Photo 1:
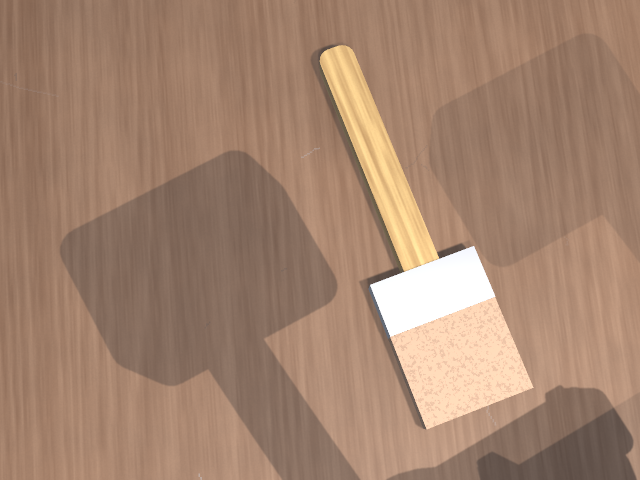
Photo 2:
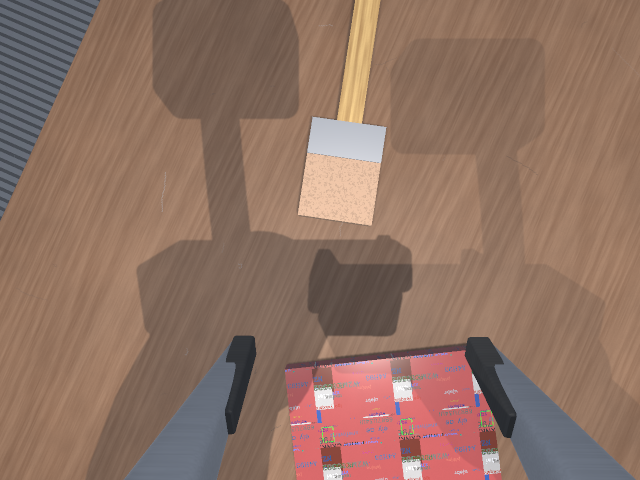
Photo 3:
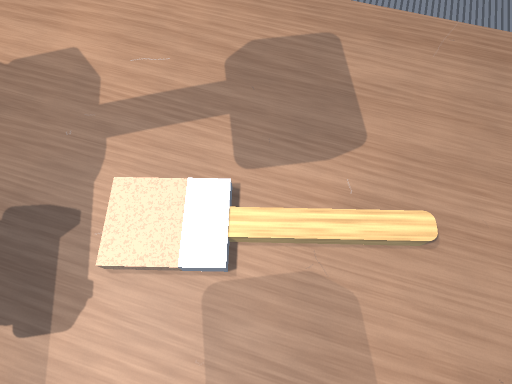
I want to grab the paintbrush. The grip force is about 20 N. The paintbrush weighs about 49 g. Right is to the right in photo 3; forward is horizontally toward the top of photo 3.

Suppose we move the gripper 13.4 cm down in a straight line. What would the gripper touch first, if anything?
Nothing
